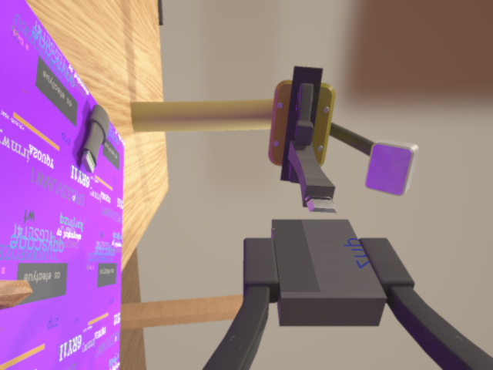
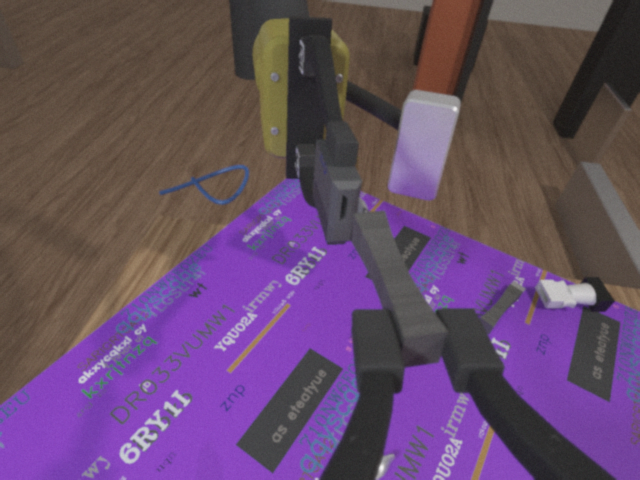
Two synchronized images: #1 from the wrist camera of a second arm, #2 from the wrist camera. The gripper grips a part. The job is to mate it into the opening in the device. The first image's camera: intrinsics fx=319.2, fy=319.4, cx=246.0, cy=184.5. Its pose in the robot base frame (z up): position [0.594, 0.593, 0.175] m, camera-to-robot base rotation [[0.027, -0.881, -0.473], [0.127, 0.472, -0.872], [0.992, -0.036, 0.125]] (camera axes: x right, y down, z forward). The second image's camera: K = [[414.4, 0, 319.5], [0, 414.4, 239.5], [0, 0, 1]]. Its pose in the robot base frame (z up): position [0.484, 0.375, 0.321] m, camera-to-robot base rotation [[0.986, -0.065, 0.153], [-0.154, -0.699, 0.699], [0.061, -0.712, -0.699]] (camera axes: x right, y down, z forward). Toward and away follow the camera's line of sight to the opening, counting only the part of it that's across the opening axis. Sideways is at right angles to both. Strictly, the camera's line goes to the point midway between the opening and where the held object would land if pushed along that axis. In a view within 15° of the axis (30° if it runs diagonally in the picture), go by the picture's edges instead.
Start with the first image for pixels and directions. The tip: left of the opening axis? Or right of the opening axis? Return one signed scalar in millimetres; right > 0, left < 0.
5.2

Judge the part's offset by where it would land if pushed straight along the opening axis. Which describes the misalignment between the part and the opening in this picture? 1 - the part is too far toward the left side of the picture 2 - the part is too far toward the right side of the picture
2

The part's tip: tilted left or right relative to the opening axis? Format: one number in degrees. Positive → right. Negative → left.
0

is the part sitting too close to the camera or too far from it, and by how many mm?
too close to the camera, 2.5 mm

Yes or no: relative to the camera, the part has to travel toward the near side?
No

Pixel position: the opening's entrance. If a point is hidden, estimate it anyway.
(317, 229)

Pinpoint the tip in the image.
(324, 210)

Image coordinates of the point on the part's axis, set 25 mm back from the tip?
(312, 181)

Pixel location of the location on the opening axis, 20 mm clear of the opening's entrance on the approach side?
(308, 203)

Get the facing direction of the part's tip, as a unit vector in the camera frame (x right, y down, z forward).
[0.01, 0.48, -0.88]

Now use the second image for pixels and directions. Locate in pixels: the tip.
(360, 210)

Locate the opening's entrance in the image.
(343, 208)

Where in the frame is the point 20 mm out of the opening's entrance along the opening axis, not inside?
(355, 238)

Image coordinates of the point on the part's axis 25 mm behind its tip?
(379, 252)

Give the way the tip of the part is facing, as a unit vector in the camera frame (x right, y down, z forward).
[-0.17, -0.61, 0.78]

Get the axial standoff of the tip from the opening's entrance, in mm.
7.5

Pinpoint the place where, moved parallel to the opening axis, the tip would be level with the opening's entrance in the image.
(355, 199)

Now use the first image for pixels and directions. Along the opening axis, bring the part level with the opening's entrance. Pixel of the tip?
(328, 220)

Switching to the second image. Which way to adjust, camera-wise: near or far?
Far.

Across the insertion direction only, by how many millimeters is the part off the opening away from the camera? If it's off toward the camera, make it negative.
-1.7 mm

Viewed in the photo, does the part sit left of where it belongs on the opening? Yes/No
No

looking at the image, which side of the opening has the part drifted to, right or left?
right

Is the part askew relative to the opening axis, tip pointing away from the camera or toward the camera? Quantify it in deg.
1° toward

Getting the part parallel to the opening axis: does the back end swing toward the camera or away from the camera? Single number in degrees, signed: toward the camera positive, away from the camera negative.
1
